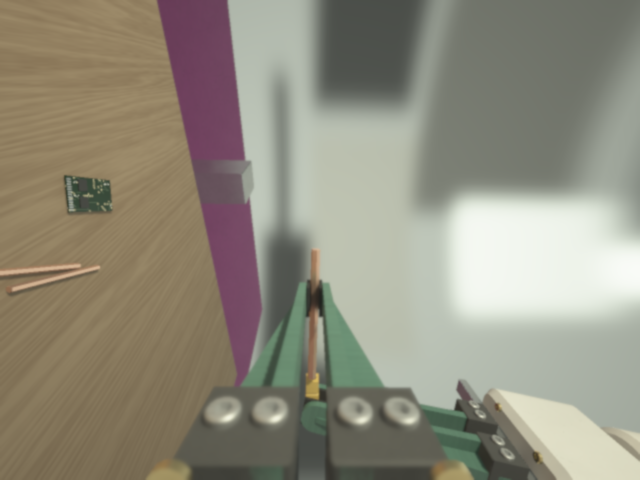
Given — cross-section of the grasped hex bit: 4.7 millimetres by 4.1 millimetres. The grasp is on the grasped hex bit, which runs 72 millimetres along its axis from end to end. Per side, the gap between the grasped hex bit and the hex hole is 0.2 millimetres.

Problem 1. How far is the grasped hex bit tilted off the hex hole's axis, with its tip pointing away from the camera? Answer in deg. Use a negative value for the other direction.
3
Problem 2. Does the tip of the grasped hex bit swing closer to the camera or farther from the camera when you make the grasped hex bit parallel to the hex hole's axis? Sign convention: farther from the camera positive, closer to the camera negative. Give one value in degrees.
-3
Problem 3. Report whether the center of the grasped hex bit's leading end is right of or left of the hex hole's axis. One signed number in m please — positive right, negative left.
0.000
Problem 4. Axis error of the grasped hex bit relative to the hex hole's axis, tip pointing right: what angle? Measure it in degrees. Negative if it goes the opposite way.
-1
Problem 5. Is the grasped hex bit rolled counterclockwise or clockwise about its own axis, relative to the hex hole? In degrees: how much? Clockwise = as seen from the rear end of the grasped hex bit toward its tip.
Unclear from this view: somewhere between 7 degrees clockwise and 39 degrees counterclockwise. I'd look again from closer, or from another side.
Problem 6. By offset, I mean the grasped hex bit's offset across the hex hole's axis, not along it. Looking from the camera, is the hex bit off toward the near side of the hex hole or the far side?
Near side
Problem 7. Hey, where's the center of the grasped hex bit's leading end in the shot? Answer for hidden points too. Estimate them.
(311, 377)
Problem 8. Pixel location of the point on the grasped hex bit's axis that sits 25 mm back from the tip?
(313, 335)
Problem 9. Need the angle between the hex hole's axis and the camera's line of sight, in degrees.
57
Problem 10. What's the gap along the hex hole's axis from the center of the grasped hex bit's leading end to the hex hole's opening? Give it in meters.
0.003 m
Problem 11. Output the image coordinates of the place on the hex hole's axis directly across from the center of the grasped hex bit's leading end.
(312, 373)
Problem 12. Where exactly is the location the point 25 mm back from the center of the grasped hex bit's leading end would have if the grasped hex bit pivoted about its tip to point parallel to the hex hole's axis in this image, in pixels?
(312, 334)
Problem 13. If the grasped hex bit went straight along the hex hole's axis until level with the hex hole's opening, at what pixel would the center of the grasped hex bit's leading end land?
(311, 382)
